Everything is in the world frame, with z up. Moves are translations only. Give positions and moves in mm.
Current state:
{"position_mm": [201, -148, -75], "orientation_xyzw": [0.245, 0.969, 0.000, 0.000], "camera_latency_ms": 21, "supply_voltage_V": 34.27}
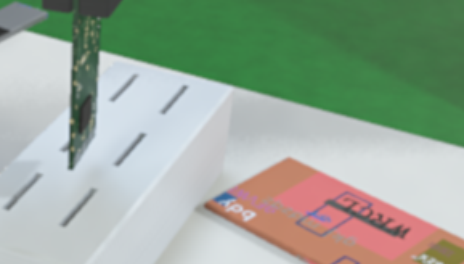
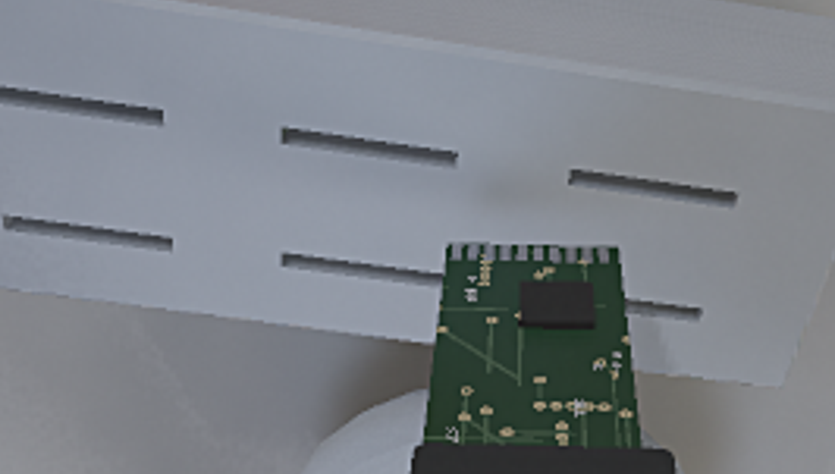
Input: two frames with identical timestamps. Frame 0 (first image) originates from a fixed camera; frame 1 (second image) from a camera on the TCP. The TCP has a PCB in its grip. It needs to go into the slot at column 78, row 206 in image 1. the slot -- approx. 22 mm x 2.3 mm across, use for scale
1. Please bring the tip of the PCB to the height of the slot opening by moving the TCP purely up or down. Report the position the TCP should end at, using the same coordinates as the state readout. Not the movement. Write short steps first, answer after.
Now at [201, -148, -75]
Move by [0, 0, -9]
x: 201 + 0 = 201
y: -148 + 0 = -148
z: -75 - 9 = -84
Answer: [201, -148, -84]
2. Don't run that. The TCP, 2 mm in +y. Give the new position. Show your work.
Now at [201, -148, -75]
Move by [0, 2, 0]
x: 201 + 0 = 201
y: -148 + 2 = -146
z: -75 + 0 = -75
Answer: [201, -146, -75]
